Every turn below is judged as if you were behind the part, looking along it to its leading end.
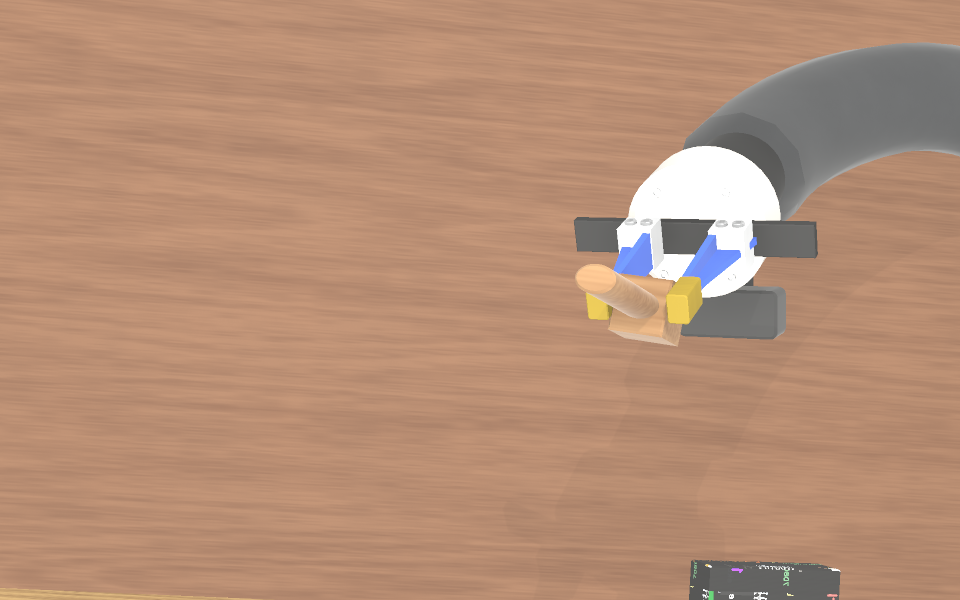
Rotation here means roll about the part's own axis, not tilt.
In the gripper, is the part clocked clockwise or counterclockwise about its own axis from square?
counterclockwise
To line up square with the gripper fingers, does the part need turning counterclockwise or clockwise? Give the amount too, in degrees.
6° clockwise
